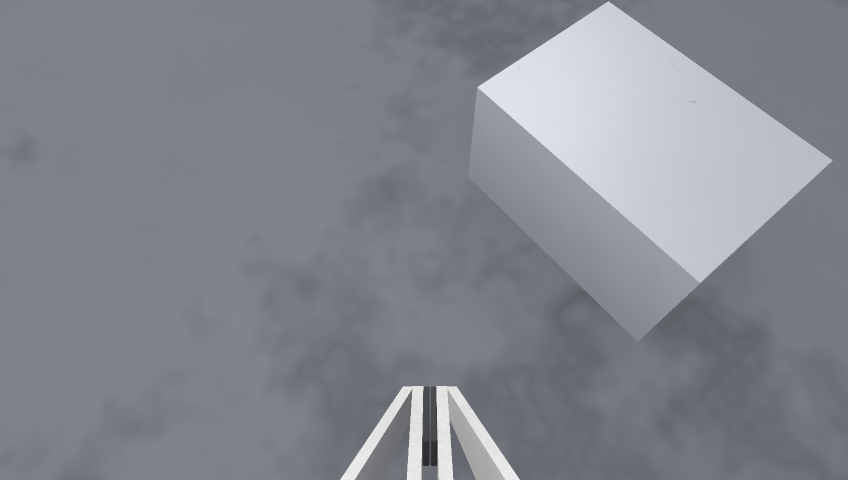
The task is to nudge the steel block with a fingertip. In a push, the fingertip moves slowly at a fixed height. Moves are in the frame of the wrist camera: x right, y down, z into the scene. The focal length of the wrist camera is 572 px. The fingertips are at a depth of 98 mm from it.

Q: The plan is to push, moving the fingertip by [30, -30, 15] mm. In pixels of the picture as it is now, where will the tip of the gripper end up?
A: [579, 227]

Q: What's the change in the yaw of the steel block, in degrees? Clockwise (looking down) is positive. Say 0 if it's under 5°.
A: 0
